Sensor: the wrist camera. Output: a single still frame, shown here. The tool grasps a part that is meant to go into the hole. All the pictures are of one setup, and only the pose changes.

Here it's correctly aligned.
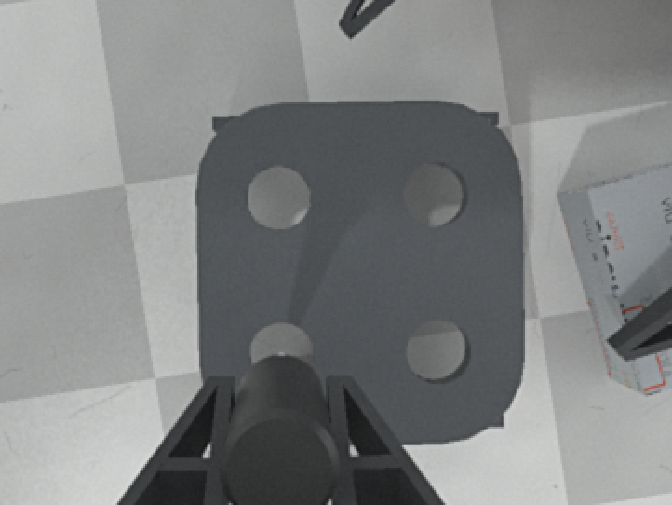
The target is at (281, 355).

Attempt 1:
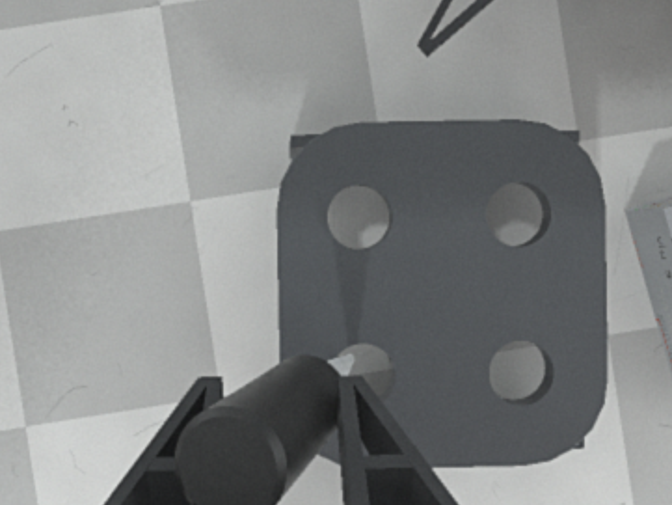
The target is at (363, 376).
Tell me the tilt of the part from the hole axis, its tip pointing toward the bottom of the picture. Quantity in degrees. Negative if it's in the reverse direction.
0
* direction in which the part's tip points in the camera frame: [0.26, -0.01, 0.96]

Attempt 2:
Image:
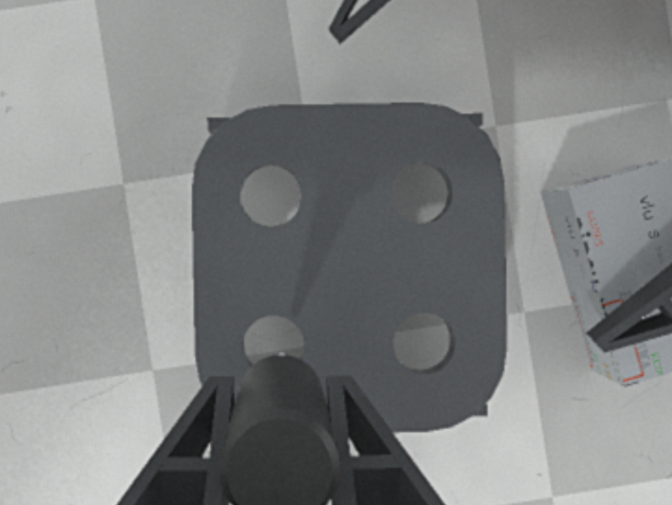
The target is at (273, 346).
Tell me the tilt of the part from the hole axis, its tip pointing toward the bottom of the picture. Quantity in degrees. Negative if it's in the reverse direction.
0
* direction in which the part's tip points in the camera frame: [-0.01, -0.01, 1.00]

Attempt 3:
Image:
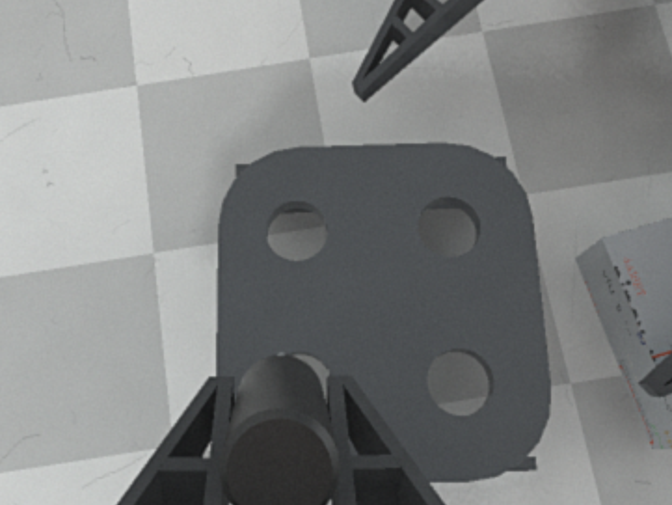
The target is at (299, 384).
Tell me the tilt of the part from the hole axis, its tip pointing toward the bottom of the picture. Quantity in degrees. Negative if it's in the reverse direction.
-17
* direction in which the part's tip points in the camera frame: [-0.01, -0.01, 1.00]

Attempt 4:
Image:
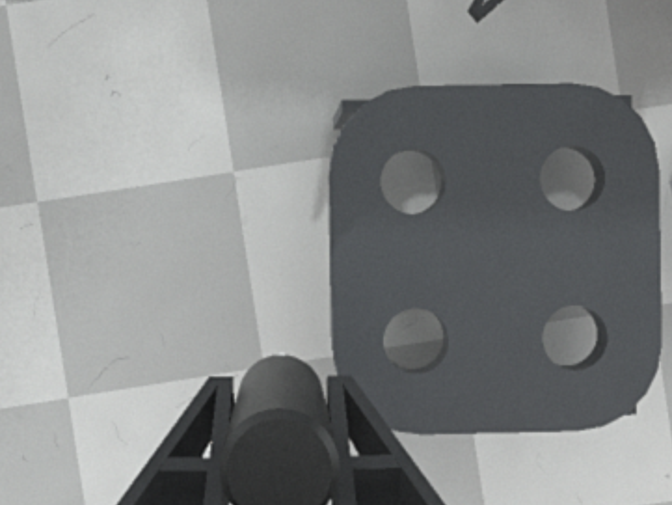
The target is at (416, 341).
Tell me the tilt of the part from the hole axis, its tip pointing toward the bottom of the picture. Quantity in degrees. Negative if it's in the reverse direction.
0
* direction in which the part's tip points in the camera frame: [-0.01, -0.01, 1.00]

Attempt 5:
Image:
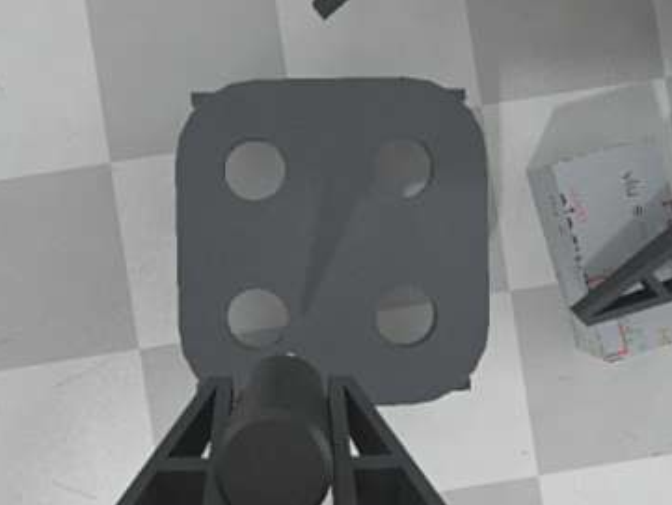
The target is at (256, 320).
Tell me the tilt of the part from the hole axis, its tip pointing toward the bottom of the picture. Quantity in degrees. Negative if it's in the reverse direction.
0
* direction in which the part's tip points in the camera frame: [0.02, 0.00, 1.00]

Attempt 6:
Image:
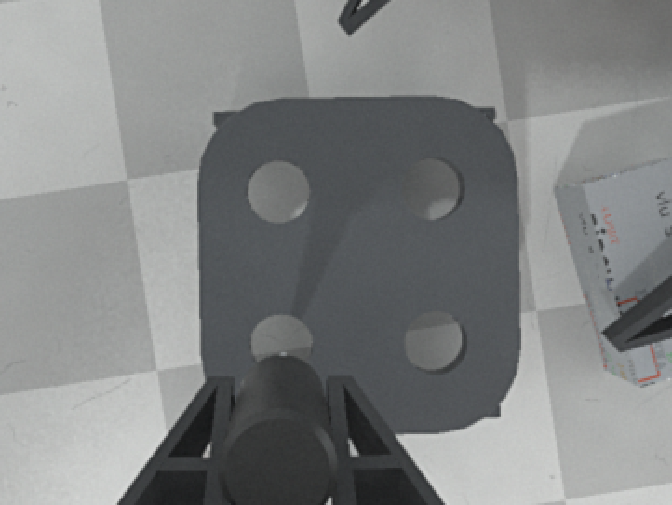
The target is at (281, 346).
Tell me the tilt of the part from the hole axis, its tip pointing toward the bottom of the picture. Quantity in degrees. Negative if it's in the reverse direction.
0
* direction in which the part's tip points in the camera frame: [0.00, -0.01, 1.00]

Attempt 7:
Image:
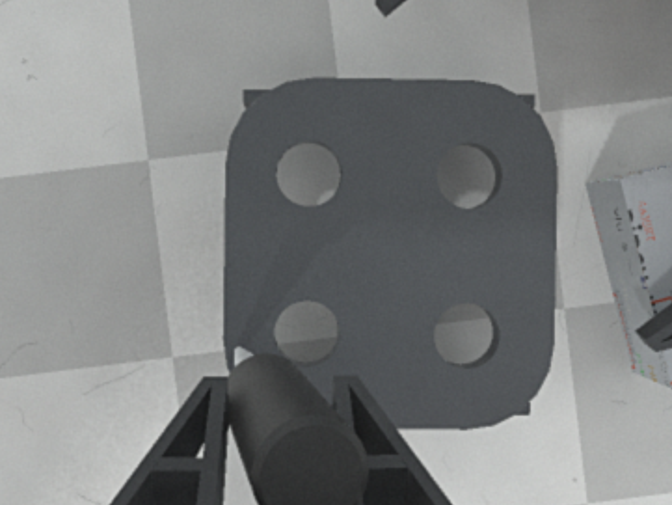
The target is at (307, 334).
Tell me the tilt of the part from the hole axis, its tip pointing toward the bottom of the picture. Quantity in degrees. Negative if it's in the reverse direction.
-2
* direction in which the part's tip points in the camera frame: [-0.18, -0.04, 0.98]
